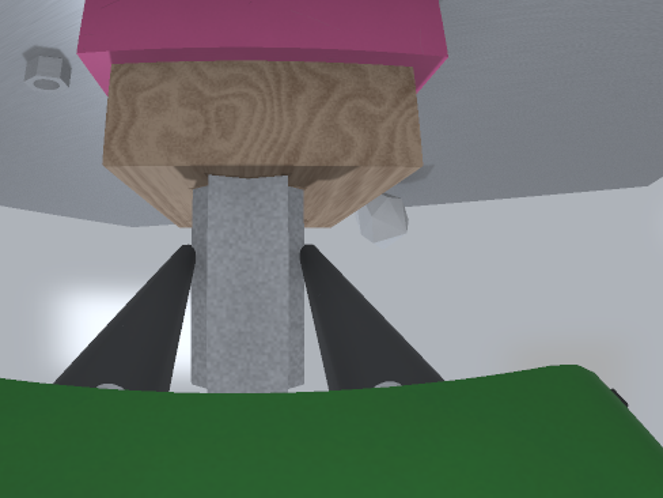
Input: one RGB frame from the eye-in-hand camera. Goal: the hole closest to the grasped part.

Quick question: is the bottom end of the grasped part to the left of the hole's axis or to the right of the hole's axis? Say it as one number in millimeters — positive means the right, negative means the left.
0
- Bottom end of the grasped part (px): (248, 185)
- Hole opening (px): (248, 185)
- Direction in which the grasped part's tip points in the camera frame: [0.00, -0.99, 0.16]

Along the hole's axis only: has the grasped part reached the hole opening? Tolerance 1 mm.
Yes
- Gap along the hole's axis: 0 mm
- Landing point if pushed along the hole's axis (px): (248, 185)
